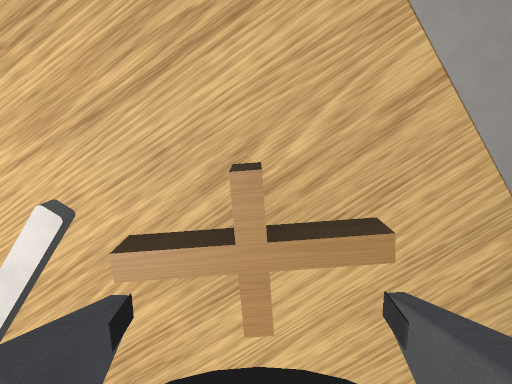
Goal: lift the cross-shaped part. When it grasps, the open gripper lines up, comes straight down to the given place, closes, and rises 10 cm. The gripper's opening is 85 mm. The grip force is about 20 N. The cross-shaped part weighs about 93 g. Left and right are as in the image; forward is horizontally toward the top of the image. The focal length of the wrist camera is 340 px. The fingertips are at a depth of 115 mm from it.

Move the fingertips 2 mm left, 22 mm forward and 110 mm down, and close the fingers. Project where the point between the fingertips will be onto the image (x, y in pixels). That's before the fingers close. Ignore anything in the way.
[253, 181]

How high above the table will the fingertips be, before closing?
7 mm

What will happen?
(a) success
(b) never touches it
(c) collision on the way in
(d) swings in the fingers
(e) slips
a

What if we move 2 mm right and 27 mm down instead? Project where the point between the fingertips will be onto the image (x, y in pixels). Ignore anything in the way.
[263, 269]

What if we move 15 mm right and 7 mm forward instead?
[301, 286]
